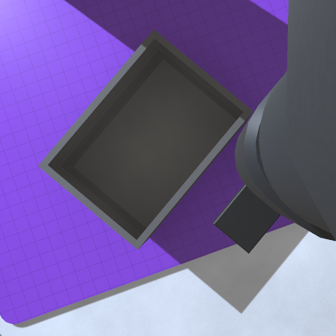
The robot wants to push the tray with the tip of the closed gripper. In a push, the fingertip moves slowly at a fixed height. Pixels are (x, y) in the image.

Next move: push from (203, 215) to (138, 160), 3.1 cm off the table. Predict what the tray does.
It slides, and turns clockwise by about 15° (seen from above).
